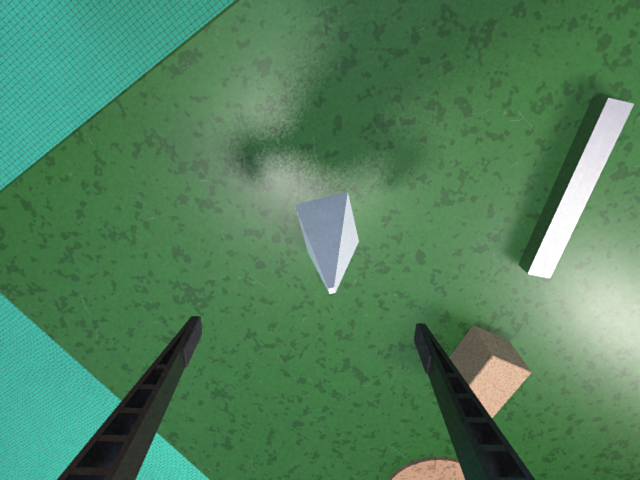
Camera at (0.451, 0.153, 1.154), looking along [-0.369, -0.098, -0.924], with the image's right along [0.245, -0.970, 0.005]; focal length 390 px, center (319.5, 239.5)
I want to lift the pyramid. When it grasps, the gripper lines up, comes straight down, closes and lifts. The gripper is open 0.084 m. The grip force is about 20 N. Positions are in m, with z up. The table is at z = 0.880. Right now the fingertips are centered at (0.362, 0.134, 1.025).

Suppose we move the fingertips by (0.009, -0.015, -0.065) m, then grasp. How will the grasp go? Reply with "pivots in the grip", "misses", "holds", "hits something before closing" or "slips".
misses

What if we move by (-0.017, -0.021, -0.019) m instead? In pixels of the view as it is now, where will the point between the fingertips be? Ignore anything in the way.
(345, 341)

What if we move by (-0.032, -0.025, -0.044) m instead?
(341, 337)

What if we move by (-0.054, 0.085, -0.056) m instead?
(139, 317)
